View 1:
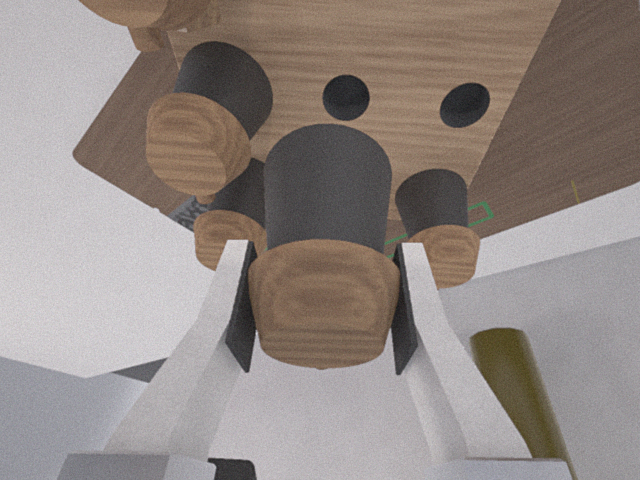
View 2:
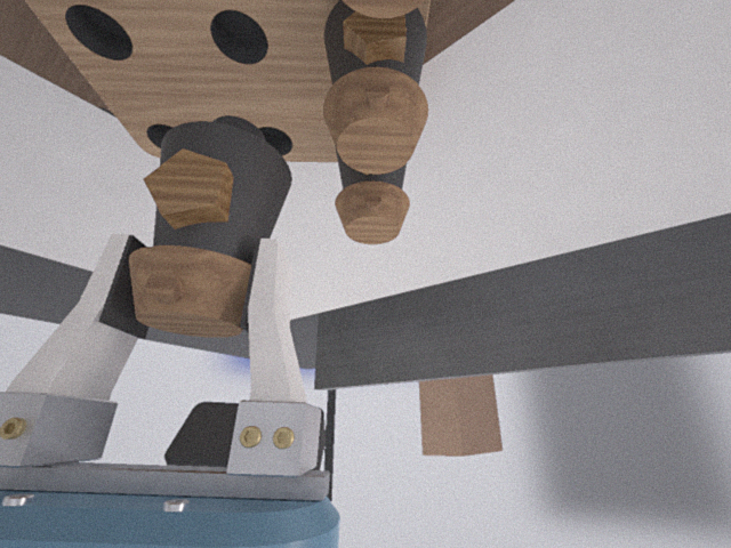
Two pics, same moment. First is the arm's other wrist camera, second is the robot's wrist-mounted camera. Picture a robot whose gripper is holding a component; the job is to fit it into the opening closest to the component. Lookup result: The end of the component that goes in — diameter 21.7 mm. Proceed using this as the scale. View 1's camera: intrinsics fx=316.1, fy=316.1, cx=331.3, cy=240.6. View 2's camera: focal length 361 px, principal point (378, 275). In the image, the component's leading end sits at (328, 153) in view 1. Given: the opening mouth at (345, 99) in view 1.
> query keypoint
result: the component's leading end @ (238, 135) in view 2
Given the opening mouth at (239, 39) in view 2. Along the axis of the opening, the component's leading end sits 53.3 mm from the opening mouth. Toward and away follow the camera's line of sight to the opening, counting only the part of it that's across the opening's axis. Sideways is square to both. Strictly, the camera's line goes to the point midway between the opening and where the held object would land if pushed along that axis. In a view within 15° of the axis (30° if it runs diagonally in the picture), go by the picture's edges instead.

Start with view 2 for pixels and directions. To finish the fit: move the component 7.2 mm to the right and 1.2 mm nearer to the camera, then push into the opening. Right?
Not yet. That move goes the wrong way. Shift the component 7.2 mm to the left and 1.2 mm nearer to the camera. Then slide it straight in.
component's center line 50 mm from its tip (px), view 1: (325, 253)
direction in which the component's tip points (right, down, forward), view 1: [0.01, -0.78, 0.63]
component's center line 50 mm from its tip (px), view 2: (211, 244)
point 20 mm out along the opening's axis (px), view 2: (233, 69)
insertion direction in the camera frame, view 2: [-0.01, -0.92, 0.40]
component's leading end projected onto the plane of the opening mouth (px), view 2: (255, 48)
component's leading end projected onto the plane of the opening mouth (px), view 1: (334, 90)
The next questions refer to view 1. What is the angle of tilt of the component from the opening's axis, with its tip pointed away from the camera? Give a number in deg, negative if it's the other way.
0
